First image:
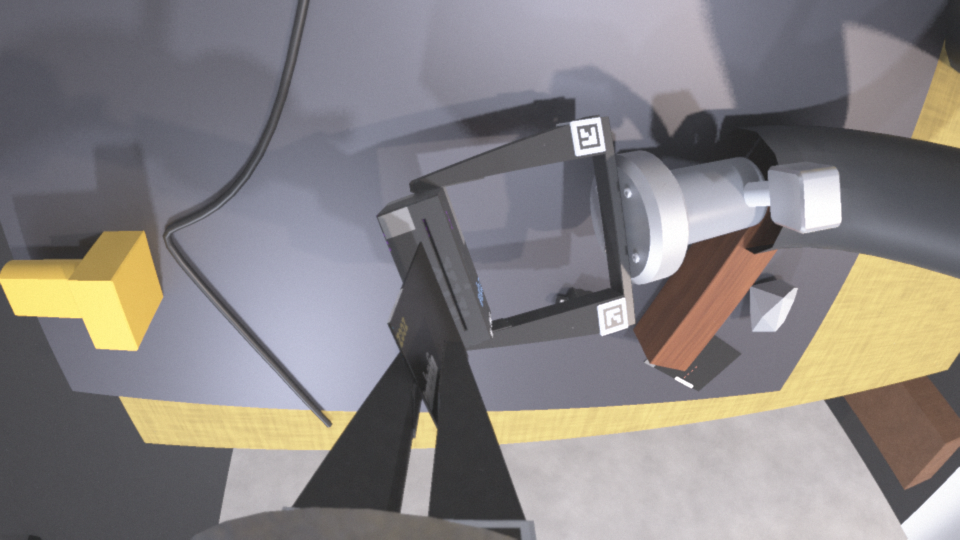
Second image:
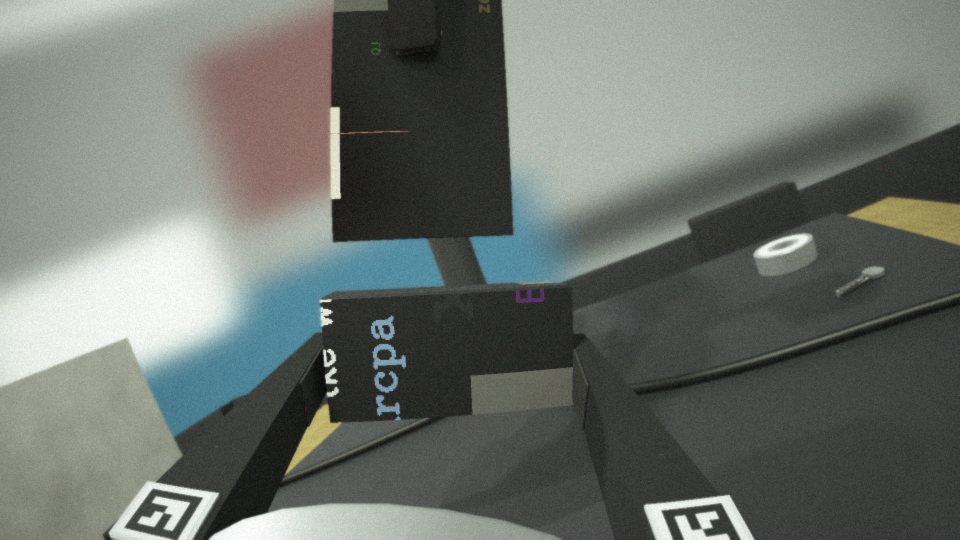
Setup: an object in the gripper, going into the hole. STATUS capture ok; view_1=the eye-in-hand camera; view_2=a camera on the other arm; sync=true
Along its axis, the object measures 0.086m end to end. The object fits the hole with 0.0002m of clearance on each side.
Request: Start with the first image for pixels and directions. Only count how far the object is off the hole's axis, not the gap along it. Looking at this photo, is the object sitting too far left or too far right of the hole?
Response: It's sitting too far right.
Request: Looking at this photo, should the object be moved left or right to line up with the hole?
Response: It should be moved left.
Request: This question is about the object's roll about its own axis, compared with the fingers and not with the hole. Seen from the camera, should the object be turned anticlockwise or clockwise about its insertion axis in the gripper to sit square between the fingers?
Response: Clockwise
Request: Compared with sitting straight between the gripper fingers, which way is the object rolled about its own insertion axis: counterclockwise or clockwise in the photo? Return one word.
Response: counterclockwise
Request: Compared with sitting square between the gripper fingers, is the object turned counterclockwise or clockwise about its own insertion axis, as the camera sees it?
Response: Counterclockwise
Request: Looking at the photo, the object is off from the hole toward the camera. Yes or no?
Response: No
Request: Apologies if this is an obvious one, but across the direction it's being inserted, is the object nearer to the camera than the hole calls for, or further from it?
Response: further
